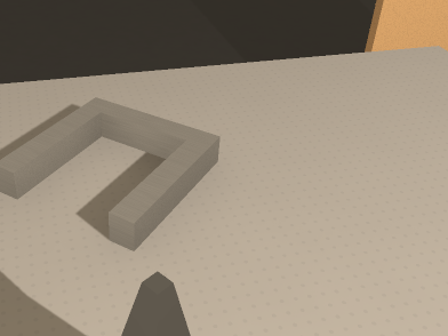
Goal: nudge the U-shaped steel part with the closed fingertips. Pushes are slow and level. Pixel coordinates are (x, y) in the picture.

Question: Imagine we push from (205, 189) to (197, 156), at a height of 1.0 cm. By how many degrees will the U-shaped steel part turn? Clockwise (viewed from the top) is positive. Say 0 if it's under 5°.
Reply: -15
